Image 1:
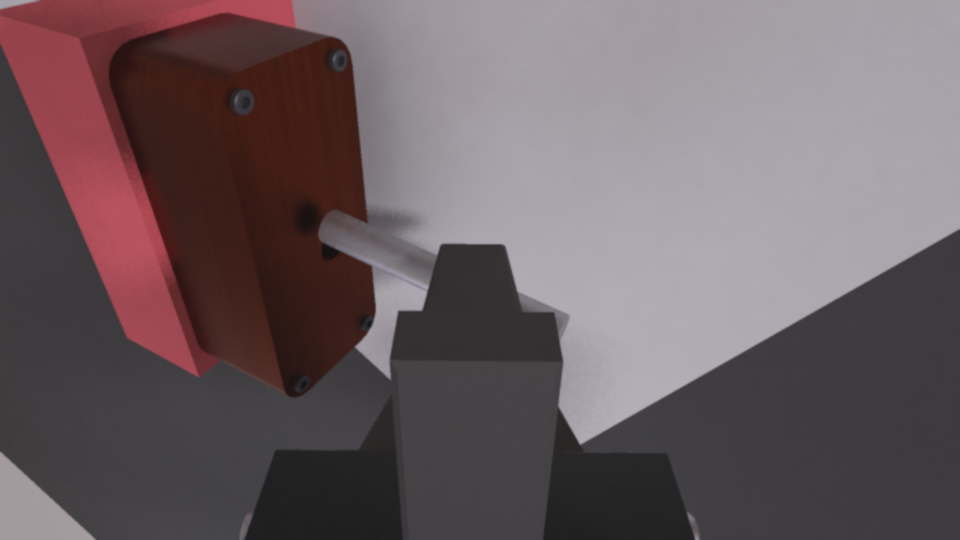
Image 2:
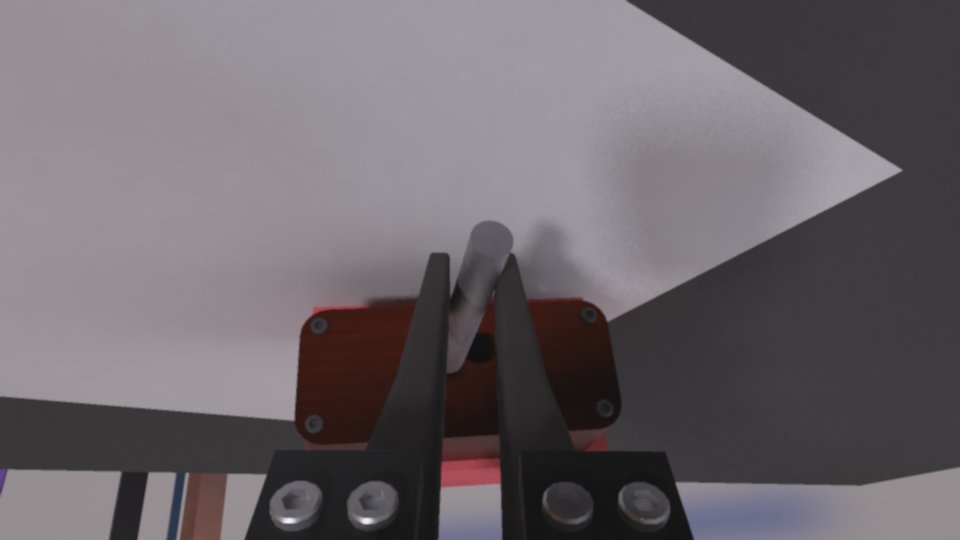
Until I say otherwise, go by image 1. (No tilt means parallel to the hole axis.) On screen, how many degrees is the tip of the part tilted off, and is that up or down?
3.6°, up
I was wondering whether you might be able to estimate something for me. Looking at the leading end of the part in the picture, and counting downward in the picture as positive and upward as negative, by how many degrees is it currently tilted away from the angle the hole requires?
-3.6°
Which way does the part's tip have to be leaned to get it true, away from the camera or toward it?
Away
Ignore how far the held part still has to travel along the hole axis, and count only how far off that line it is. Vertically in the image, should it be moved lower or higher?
Lower
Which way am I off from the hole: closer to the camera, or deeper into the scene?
Closer to the camera.
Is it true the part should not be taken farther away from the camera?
No
